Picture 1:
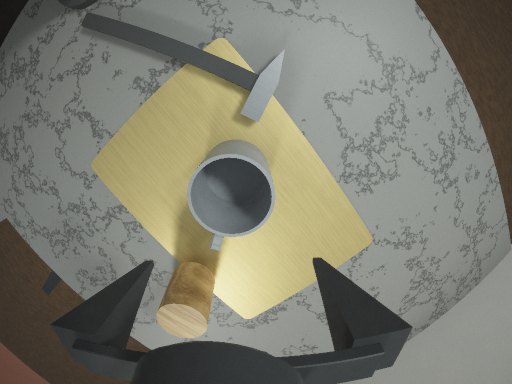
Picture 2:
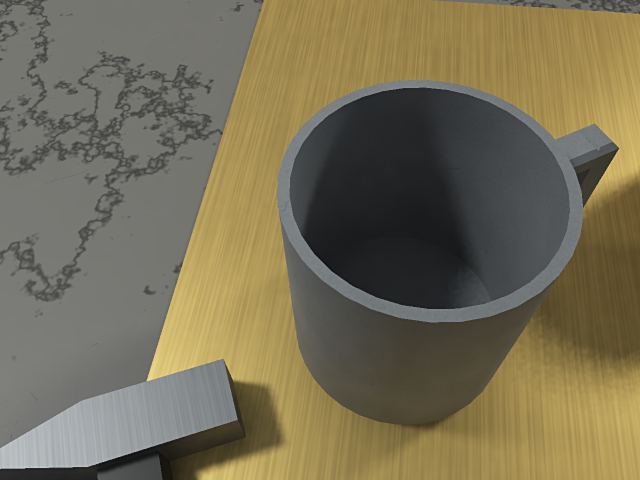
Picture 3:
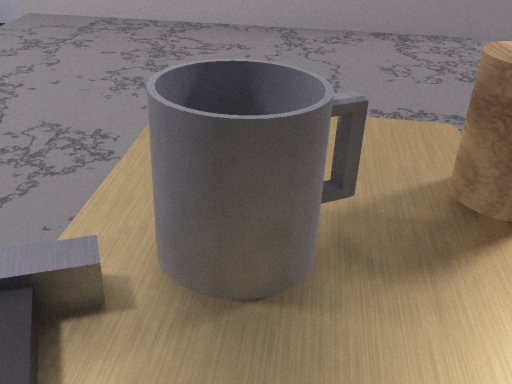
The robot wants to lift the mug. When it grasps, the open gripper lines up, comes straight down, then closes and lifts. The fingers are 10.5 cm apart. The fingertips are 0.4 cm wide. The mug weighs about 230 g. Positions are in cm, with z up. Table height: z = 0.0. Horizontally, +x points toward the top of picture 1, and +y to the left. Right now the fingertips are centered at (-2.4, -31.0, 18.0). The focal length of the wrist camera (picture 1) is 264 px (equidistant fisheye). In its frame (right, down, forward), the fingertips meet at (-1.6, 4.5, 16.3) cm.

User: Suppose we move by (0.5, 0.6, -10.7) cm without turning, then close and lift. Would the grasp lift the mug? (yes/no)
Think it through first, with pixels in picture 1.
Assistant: Open fingertips: (181, 197) and (284, 194)
Their height above the table: 7.3 cm
Way in: clear.
The fingers overlap it by 1.6 cm from their tips.
Width at the pads: 8.1 cm
Once gripped, the pads press on it head-on.
Weight: about 230 g
Center of mass: (232, 186), 0.7 cm horizontally from the middle of where it's gripped
The pads can hold that.
Answer: yes

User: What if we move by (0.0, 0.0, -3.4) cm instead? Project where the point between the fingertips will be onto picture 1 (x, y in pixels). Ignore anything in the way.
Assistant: (233, 237)

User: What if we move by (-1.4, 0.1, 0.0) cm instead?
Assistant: (231, 280)
